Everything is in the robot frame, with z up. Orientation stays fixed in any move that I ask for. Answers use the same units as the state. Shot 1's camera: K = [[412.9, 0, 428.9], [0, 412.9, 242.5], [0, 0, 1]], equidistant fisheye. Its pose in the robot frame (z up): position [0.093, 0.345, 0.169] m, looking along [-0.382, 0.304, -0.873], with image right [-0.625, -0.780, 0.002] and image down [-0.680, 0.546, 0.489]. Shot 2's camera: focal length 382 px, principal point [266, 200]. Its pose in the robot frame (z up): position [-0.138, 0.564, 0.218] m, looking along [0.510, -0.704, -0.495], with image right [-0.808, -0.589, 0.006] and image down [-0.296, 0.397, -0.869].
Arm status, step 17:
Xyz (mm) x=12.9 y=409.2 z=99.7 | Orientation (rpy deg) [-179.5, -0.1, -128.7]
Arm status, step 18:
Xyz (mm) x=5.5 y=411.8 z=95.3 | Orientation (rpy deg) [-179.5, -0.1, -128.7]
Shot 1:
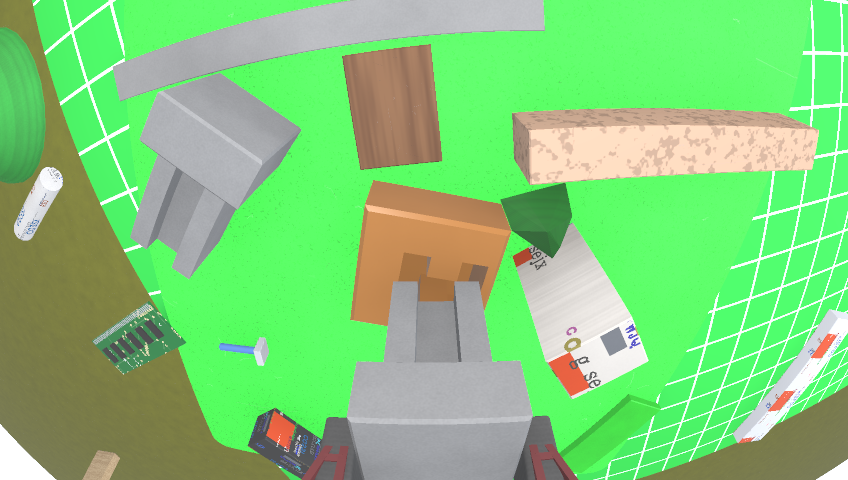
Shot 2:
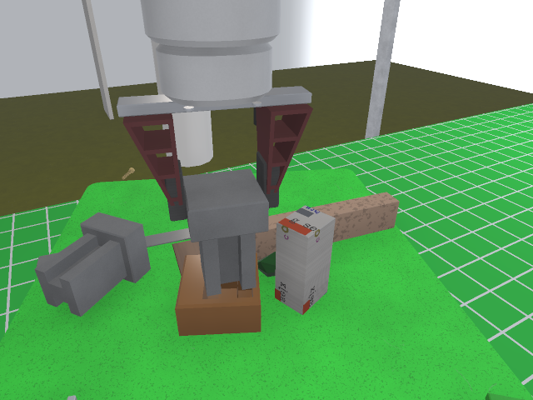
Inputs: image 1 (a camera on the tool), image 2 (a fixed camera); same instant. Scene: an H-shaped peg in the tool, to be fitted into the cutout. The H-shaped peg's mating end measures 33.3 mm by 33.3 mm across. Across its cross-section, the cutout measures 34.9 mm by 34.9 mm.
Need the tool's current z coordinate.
95.3 mm

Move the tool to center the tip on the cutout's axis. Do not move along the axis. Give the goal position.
x=8.2 y=408.4 z=95.3

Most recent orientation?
[-179.5, -0.1, -128.7]

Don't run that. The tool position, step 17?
x=12.9 y=409.2 z=99.7
